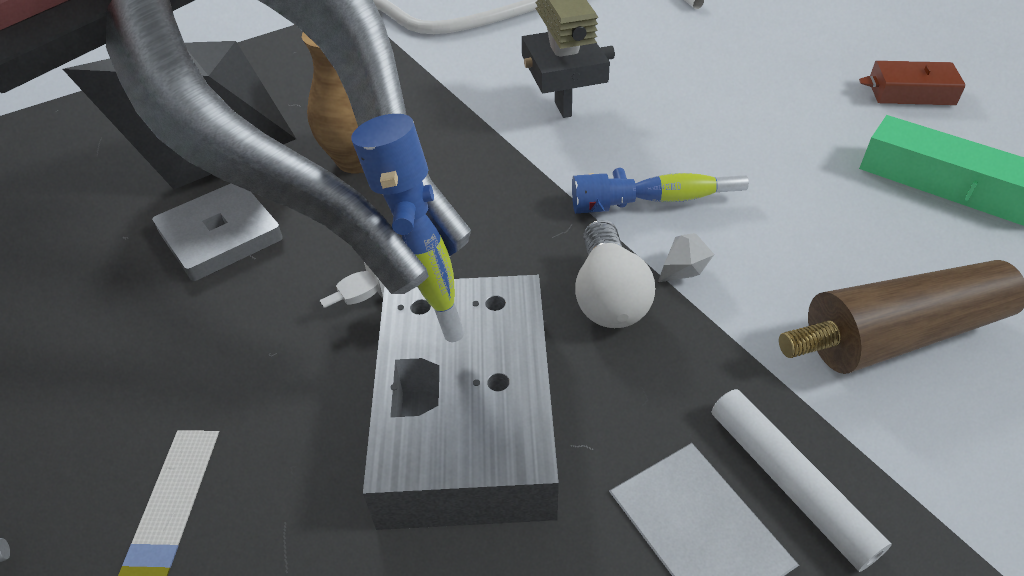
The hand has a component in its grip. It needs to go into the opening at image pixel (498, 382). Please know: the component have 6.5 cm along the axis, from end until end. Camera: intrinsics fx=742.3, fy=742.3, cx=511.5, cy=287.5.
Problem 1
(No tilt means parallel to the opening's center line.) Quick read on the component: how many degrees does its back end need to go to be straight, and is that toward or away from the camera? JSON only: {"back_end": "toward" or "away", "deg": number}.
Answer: {"back_end": "toward", "deg": 7}

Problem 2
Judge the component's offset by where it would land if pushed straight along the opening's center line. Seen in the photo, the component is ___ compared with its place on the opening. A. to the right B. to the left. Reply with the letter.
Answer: B

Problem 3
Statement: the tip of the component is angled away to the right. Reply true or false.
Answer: true

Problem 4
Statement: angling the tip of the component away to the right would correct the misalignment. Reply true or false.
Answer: false

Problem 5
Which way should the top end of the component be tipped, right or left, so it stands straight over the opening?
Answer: It should be tipped right.

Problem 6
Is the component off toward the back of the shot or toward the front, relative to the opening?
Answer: Toward the back

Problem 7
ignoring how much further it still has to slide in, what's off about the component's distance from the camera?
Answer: it's too far

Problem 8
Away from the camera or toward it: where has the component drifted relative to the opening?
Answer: Away from it
